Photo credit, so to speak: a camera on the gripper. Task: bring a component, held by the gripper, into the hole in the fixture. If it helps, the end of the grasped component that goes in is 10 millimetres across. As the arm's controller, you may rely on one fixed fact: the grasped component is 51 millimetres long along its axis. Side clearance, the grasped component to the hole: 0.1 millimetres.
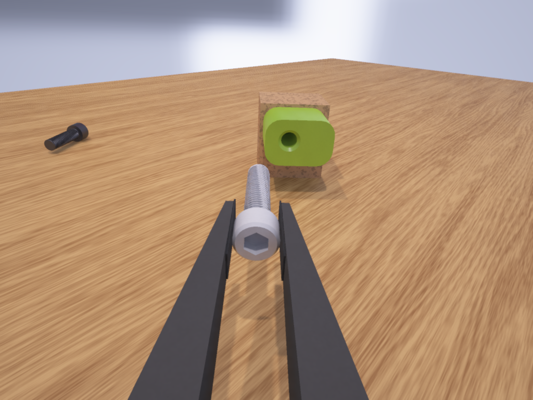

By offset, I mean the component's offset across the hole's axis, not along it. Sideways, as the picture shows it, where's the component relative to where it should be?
Too far left

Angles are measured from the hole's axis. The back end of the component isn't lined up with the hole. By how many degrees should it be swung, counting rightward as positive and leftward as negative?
+2.7°

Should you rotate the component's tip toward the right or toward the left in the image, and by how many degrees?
Toward the left, 2.7°

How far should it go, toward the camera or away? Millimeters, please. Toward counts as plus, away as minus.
-11.9 mm

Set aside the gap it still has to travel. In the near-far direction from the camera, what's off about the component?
It's too near the camera.

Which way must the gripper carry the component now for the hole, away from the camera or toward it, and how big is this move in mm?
Away from the camera, 11.9 mm.
